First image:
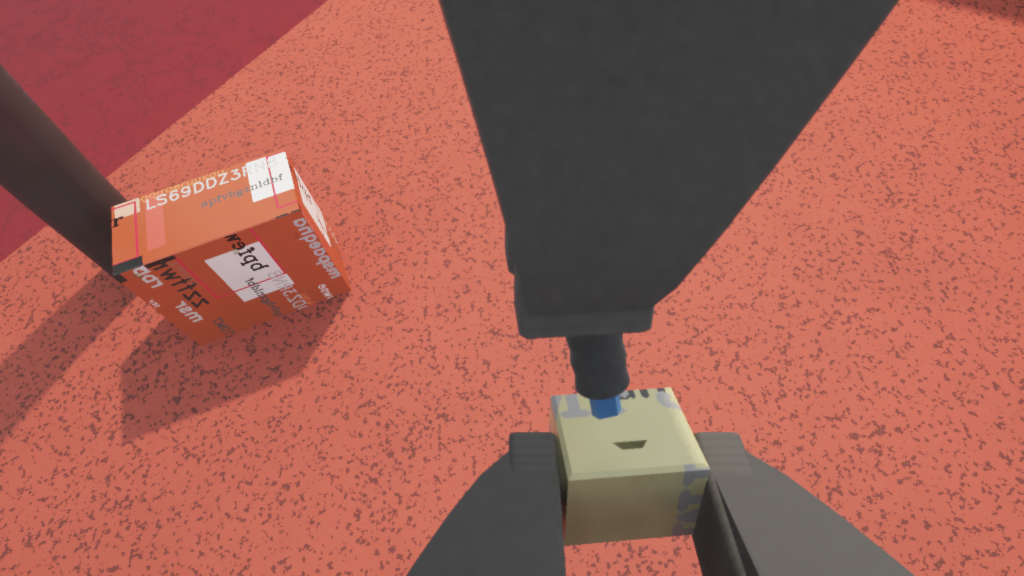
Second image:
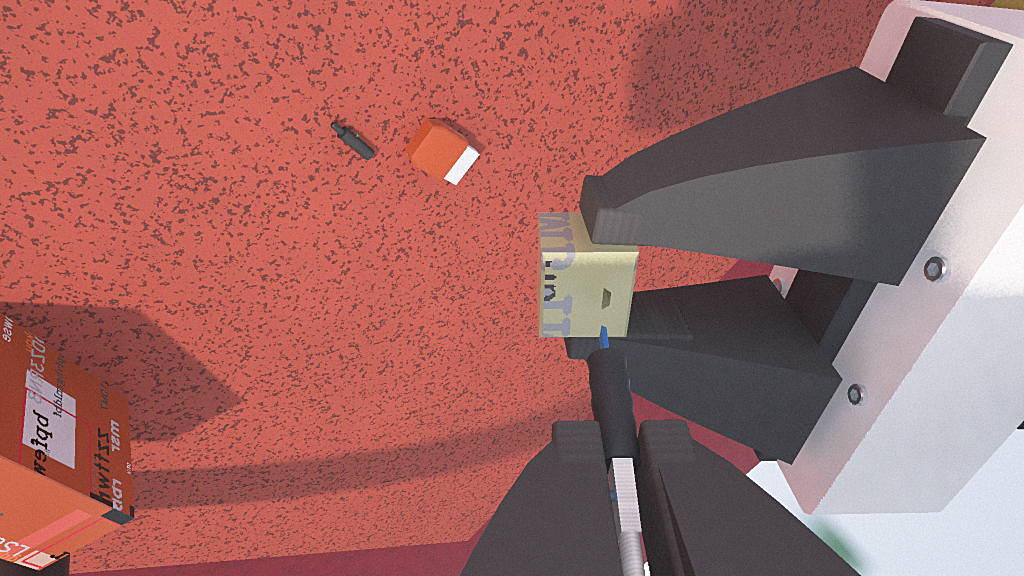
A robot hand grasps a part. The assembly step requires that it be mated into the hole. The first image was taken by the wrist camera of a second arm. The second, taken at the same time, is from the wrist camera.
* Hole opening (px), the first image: (631, 445)
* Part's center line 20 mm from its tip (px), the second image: (613, 419)
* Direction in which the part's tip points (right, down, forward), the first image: [0.20, 0.83, 0.53]
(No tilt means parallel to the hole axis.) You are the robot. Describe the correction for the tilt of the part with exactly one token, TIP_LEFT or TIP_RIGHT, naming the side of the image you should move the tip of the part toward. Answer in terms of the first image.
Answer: TIP_LEFT
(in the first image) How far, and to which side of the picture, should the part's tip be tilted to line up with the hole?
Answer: 11° to the left
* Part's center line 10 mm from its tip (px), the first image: (599, 366)
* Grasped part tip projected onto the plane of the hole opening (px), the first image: (604, 441)
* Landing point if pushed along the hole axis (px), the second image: (599, 314)
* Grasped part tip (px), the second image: (602, 331)
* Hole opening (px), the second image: (606, 299)
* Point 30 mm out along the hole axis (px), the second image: (630, 408)
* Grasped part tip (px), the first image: (607, 415)
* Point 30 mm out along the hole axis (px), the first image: (652, 285)
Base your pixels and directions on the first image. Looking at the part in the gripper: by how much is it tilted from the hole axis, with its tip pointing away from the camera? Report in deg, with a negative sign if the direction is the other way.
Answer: +3
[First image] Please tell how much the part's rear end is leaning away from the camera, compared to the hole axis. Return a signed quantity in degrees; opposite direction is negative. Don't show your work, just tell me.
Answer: -3
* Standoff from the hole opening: 5.8 mm
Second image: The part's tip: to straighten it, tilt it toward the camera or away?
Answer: Away, by 11°.
